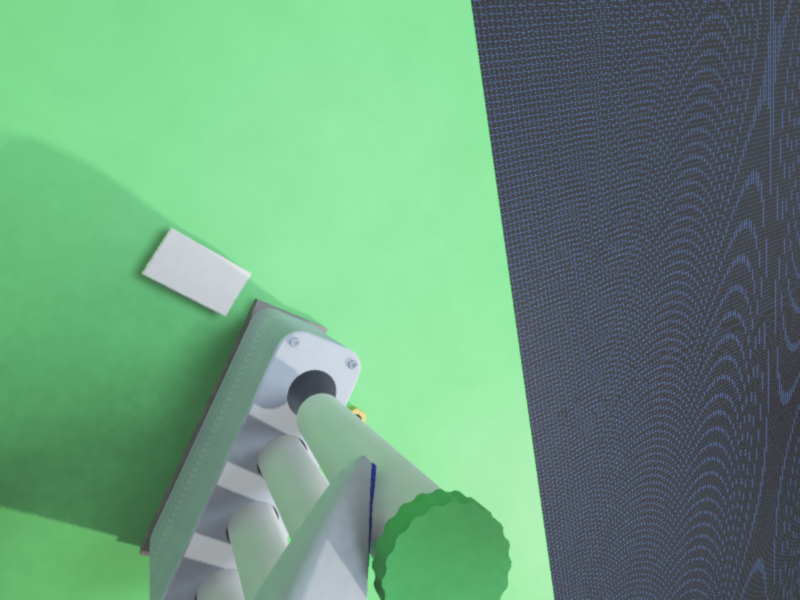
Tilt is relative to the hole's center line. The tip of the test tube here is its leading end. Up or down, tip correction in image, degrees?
Up 9.0°
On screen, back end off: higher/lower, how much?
Higher, 9.0°
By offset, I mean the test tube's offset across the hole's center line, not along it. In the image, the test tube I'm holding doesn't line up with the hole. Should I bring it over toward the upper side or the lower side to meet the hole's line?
upper
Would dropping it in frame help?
No
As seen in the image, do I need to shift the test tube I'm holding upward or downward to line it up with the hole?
upward
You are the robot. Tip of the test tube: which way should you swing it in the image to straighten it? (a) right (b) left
b
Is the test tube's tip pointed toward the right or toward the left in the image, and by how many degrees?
Toward the right, 6.7°
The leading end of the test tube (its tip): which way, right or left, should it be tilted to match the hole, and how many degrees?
Left, 6.7°
